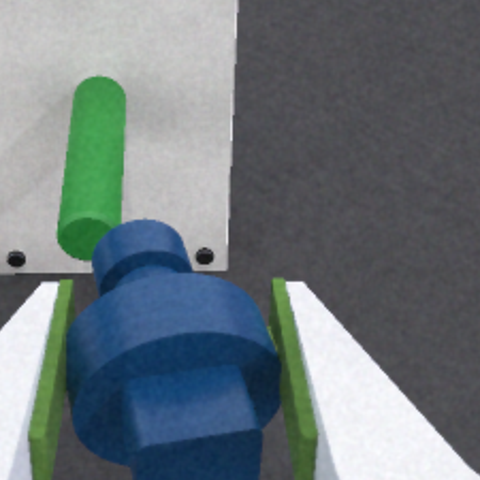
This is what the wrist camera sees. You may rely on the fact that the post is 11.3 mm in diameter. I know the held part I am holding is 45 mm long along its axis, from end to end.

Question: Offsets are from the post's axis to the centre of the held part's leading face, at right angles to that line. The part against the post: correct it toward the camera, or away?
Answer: away
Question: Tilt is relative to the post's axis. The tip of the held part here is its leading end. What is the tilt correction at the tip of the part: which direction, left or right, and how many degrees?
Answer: Right, 11°
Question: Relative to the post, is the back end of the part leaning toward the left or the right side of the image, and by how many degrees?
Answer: Toward the right side, 11 degrees
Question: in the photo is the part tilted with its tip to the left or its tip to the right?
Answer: left
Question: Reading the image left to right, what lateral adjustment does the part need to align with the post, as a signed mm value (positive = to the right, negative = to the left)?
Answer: -9 mm
